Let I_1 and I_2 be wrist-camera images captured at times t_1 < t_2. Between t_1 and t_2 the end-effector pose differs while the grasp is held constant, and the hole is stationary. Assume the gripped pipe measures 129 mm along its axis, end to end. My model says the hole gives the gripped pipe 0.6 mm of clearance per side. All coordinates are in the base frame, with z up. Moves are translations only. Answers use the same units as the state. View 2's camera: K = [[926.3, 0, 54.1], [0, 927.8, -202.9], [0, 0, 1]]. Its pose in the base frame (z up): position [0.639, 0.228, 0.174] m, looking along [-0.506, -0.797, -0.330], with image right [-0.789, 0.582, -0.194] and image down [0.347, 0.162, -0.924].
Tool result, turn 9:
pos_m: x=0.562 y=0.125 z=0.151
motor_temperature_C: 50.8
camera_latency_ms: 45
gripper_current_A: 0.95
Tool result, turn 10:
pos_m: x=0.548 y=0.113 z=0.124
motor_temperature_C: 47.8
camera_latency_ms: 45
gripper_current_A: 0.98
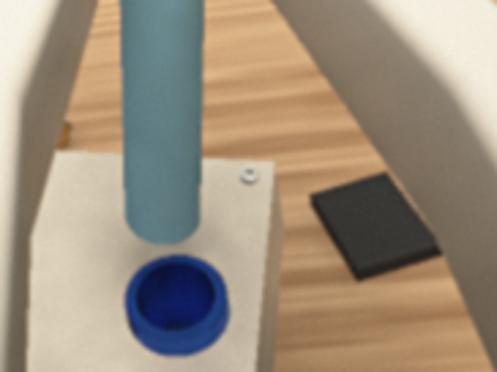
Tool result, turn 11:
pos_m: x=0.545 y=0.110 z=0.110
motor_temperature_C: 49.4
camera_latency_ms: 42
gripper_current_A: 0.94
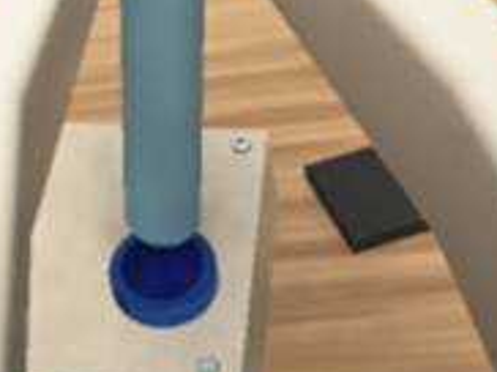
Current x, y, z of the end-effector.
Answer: x=0.545 y=0.110 z=0.110

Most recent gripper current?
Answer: 0.94 A
